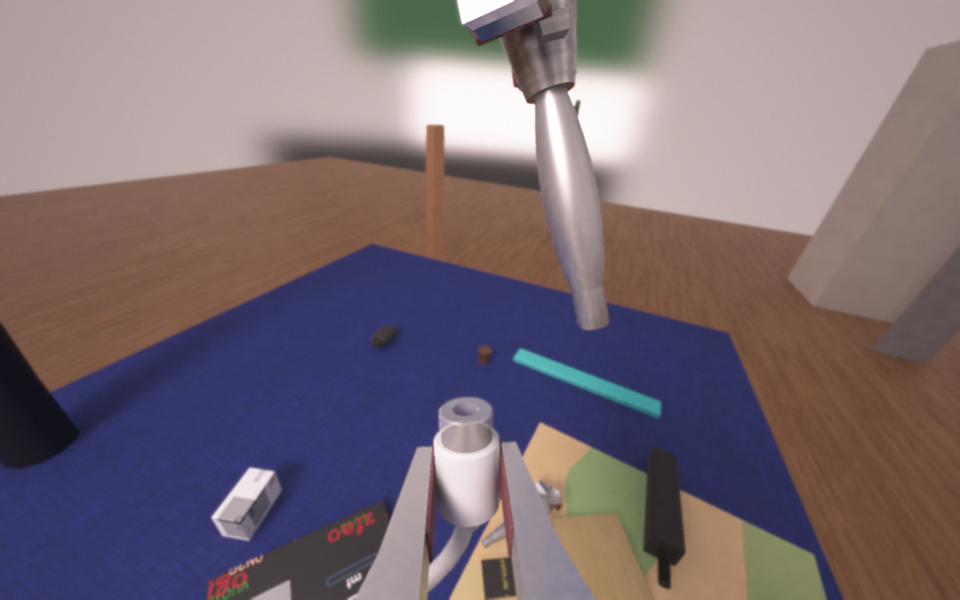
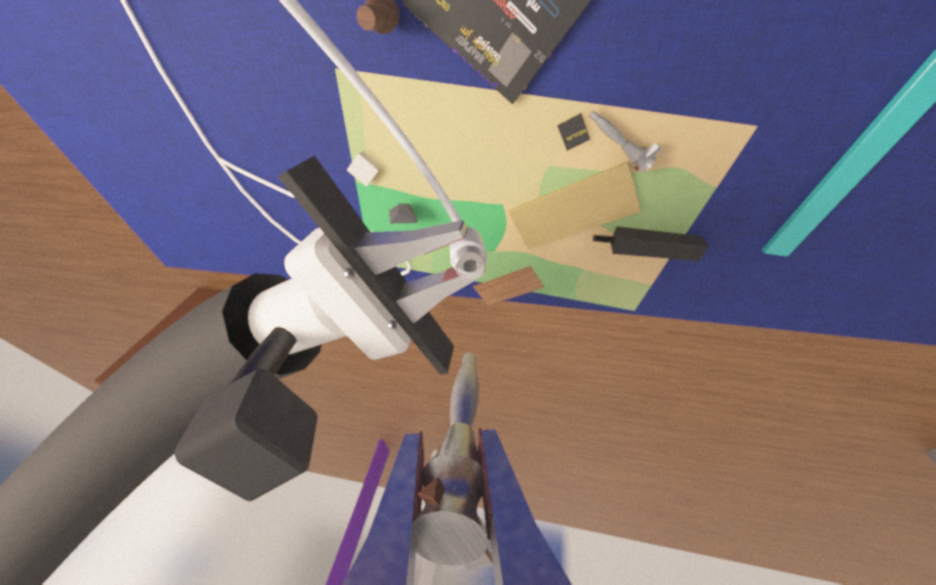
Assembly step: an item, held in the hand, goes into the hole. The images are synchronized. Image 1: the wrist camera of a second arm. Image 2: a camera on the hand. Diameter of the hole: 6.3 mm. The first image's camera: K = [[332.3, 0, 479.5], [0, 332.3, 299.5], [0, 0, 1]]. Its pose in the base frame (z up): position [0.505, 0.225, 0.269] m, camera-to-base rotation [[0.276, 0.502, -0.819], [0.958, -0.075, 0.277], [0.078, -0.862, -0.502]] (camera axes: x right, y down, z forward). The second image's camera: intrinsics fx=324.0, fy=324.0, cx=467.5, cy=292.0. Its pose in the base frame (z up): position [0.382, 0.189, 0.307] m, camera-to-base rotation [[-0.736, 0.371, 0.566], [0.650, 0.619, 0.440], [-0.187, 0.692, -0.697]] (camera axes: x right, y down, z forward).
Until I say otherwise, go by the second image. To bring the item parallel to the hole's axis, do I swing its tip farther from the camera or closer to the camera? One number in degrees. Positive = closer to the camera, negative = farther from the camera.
12
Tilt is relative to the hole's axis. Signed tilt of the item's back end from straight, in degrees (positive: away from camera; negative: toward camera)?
-12°
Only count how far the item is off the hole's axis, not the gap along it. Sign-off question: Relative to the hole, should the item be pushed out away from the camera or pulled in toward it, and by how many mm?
In toward the camera, 27.9 mm
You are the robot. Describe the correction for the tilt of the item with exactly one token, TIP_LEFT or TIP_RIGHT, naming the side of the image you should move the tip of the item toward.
TIP_LEFT
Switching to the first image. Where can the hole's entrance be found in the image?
(465, 409)
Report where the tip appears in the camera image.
(593, 323)
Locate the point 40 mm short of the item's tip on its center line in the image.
(549, 88)
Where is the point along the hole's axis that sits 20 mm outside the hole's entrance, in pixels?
(463, 328)
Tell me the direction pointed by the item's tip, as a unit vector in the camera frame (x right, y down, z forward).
[0.26, 0.94, 0.24]
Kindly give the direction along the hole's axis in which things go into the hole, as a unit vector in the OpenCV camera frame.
[0.02, 0.98, 0.19]
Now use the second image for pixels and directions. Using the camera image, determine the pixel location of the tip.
(470, 358)
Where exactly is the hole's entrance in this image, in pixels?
(470, 266)
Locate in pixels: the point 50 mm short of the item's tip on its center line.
(456, 466)
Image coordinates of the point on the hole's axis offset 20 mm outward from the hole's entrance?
(475, 291)
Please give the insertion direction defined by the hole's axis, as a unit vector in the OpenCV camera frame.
[-0.08, -0.52, 0.85]
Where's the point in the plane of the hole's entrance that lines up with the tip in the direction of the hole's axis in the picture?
(465, 321)
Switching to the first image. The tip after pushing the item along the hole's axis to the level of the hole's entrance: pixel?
(588, 441)
